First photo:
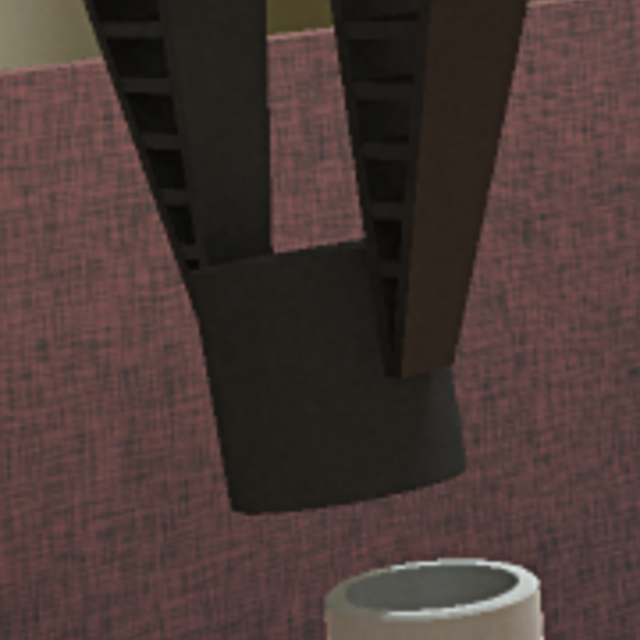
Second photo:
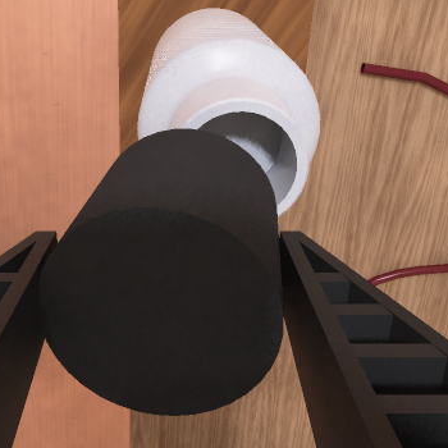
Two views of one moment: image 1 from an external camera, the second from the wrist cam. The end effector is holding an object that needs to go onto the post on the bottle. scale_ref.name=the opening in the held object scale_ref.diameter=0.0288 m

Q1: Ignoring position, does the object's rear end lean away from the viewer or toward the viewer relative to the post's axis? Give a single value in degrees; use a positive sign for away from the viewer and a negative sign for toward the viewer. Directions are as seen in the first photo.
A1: 6
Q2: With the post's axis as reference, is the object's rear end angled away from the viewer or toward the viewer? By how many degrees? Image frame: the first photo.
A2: Away, 6 deg
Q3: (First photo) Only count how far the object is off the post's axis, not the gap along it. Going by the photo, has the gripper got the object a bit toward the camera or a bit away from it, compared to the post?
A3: A bit away from the camera, 5 mm.
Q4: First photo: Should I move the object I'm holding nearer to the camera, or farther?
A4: I should move it nearer.
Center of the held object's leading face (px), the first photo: [349, 489]
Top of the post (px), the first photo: [431, 586]
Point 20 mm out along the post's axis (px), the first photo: [418, 435]
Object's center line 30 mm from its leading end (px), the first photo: [310, 262]
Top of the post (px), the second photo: [238, 168]
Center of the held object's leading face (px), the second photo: [187, 213]
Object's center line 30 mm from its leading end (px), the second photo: [158, 313]
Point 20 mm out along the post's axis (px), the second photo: [250, 212]
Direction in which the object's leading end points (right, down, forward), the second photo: [0.13, -0.39, 0.91]
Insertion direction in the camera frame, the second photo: [0.00, -0.40, 0.92]
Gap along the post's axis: 13 mm
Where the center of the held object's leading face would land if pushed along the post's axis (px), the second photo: [186, 185]
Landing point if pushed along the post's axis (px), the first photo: [357, 582]
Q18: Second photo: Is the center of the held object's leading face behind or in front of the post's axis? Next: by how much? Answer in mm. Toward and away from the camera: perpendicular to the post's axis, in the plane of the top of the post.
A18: Behind, 2 mm
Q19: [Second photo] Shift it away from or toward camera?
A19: Toward
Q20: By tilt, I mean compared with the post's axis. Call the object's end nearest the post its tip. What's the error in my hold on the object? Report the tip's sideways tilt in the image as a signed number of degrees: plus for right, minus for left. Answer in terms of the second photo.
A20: 8°
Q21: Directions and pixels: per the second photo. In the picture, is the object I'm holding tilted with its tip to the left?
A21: No
